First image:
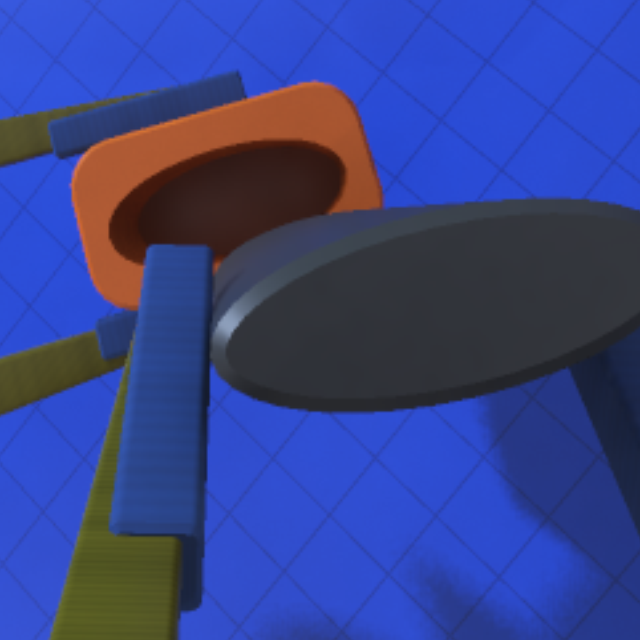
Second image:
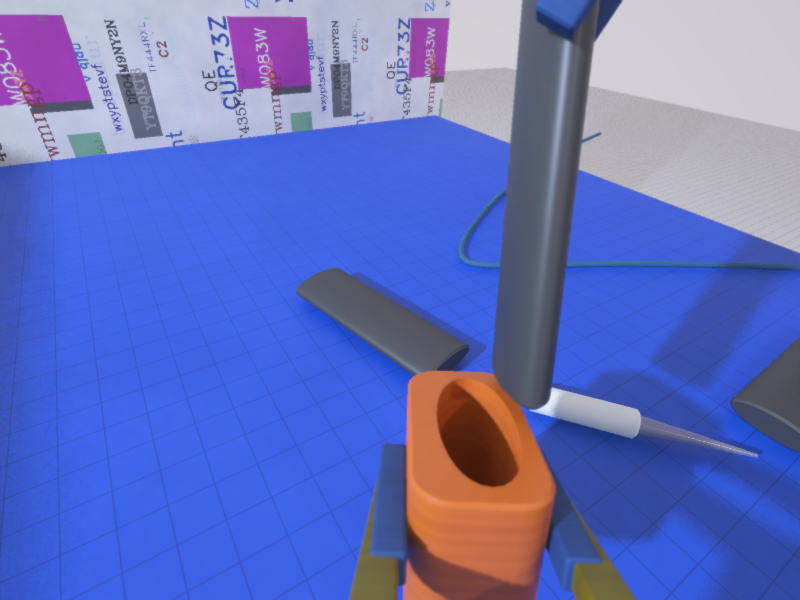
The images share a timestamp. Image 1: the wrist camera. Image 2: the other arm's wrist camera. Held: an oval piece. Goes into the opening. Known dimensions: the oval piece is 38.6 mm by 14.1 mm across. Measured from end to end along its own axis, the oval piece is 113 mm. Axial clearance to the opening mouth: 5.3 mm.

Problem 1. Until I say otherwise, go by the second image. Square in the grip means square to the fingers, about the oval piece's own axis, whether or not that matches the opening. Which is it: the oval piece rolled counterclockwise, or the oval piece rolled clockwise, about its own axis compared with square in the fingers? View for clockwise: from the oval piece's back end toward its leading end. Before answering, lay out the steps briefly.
Across its leading end, its midline runs from [497, 376] to [540, 378]
Square in the fingers, that would run from [497, 374] to [540, 381]
So it's rolled about 14° counterclockwise
So: counterclockwise

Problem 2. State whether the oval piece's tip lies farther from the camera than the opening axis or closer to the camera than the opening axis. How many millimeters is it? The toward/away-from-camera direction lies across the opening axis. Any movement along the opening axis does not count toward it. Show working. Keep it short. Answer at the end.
Leading end at [518, 377], opening at [476, 422]
Gap along the axis ≈ 5.3 mm
Pushed straight in, it lands at [516, 394]
Its miss has a component of 34.1 px farther from the camera
Scale that way ≈ 2.04 px/mm
Offset = 34.1 / 2.04 = 16.7 mm
So: farther, 16.7 mm

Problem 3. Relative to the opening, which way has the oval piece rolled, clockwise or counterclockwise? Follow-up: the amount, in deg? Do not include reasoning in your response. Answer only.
clockwise, 4°

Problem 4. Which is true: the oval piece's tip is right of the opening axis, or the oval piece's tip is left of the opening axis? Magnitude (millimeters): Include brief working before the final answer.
Leading end at [518, 377], opening at [476, 422]
Gap along the axis ≈ 5.3 mm
Pushed straight in, it lands at [516, 394]
Its miss has a component of 36.7 px right
Scale that way ≈ 3.92 px/mm
Offset = 36.7 / 3.92 = 9.4 mm
So: right, 9.4 mm

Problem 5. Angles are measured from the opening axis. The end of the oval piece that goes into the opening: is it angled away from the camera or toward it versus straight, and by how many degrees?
Toward the camera, 4°

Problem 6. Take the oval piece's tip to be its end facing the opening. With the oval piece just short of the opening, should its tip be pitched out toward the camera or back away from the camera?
Back away from the camera

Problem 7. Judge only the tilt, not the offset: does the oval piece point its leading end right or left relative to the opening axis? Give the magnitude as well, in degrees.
right, 1°

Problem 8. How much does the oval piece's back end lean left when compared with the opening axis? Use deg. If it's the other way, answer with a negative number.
1

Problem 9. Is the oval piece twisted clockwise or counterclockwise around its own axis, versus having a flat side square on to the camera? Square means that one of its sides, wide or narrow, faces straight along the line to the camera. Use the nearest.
counterclockwise
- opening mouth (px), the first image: [228, 203]
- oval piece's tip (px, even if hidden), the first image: [324, 257]
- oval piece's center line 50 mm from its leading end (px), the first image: [358, 269]
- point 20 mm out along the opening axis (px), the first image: [219, 204]
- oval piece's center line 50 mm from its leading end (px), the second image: [537, 189]
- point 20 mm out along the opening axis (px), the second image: [483, 349]
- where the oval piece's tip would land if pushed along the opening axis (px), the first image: [323, 256]
